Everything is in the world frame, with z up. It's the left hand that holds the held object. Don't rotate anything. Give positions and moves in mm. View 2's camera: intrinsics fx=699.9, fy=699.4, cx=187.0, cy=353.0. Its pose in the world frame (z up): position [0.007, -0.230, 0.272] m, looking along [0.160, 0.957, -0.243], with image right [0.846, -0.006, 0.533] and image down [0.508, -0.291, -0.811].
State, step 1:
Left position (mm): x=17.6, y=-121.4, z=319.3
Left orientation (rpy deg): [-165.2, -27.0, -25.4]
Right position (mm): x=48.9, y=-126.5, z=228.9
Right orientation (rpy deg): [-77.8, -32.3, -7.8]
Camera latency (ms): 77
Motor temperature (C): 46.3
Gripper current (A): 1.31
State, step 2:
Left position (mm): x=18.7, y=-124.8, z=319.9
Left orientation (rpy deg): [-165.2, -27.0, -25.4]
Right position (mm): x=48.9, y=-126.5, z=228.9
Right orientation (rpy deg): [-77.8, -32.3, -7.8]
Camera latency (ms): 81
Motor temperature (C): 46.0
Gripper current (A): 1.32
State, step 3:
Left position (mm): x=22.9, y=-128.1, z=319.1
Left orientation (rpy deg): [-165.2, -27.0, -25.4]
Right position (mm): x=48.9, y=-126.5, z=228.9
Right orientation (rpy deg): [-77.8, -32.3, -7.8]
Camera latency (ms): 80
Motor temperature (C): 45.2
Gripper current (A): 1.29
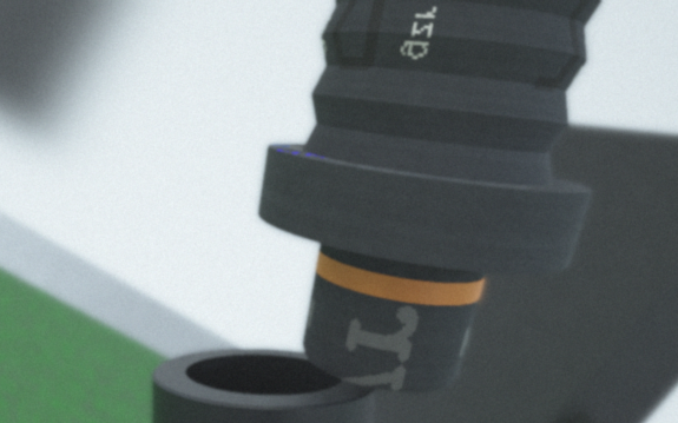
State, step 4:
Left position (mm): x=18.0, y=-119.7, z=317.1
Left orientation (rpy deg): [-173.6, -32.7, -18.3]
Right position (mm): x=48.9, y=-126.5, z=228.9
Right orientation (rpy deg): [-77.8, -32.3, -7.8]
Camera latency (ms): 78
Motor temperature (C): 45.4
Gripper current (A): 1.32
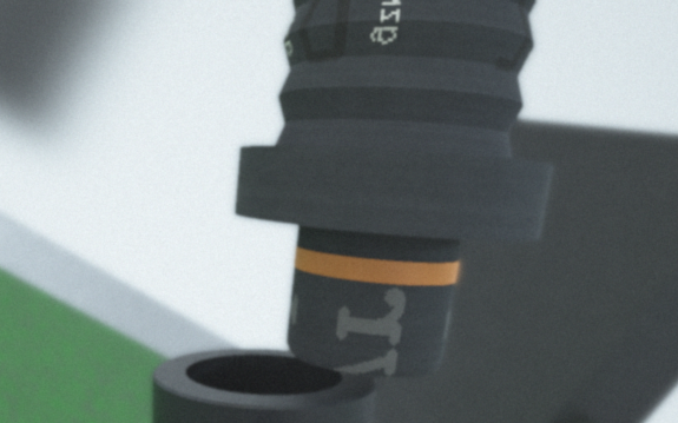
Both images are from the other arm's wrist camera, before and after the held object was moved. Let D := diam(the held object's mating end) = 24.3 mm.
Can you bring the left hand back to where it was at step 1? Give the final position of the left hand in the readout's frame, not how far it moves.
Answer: x=17.6, y=-121.4, z=319.3

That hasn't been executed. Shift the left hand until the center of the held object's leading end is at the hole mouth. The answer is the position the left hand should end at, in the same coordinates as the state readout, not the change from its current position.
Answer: x=6.4, y=-119.2, z=306.4

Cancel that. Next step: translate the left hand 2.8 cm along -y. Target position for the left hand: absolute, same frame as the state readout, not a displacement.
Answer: x=18.0, y=-147.7, z=317.1
